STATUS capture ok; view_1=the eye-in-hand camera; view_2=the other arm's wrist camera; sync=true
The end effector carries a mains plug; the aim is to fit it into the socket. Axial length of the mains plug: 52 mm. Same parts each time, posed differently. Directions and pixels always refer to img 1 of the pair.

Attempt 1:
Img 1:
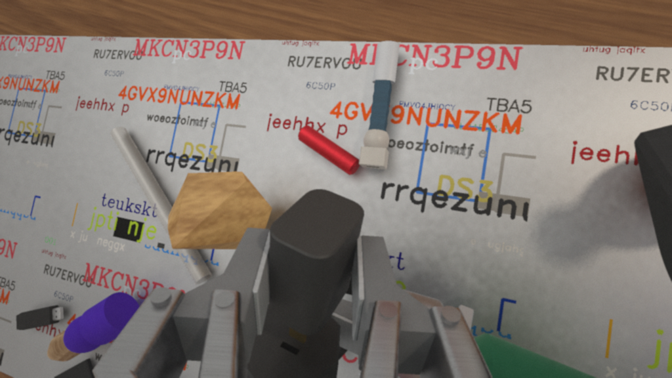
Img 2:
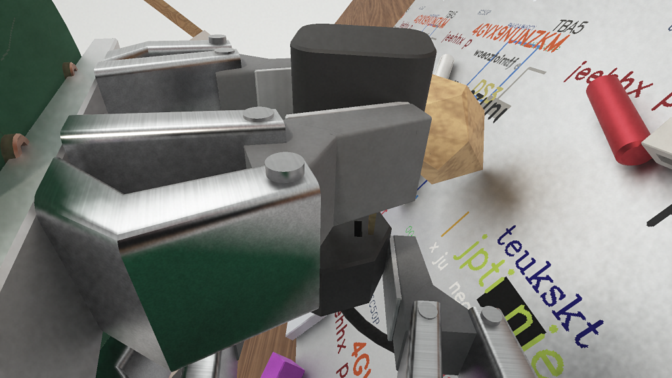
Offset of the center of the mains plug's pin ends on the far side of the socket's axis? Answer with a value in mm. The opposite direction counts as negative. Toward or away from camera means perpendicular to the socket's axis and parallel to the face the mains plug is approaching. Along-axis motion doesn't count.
2

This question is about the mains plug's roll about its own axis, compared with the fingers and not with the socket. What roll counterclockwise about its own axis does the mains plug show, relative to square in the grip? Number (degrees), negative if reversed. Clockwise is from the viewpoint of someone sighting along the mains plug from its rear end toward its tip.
-26

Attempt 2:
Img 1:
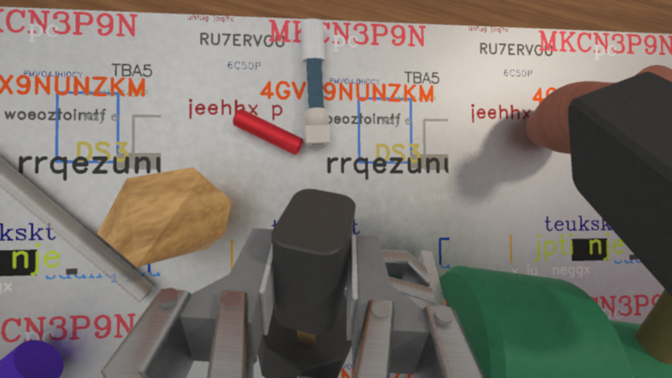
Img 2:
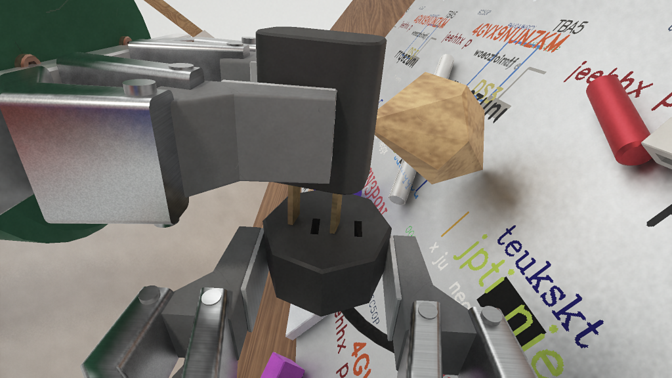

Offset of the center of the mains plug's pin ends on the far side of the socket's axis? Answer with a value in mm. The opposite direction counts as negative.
-7

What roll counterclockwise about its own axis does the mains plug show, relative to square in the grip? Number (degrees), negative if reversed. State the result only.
-12

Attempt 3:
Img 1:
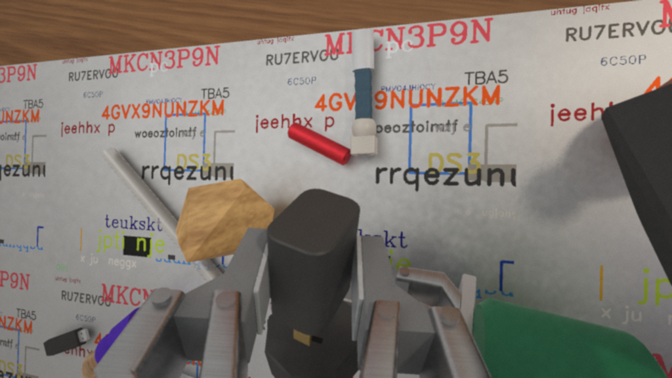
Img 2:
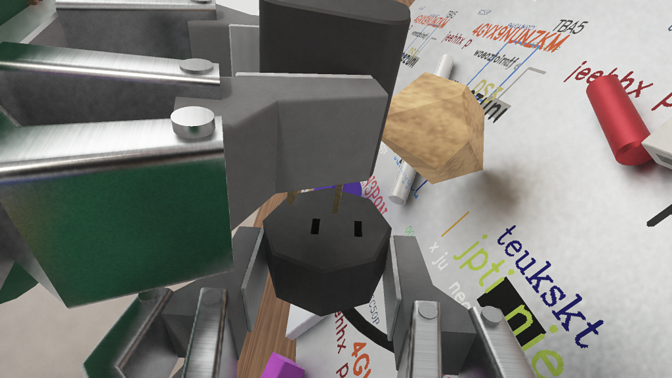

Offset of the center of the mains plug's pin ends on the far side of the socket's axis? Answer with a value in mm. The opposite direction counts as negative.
-6

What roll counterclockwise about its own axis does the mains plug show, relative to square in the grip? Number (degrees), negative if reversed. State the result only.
-24

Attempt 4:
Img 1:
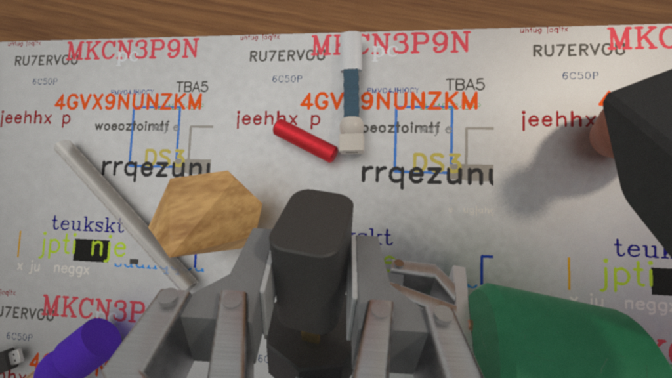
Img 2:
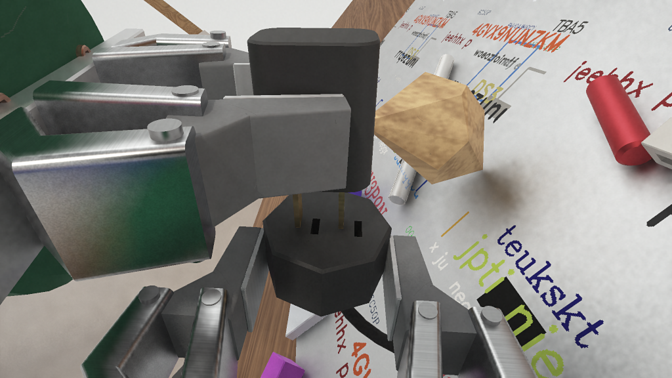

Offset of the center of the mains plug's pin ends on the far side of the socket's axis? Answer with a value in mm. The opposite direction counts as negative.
-5

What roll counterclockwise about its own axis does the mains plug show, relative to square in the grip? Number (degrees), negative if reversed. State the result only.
-12
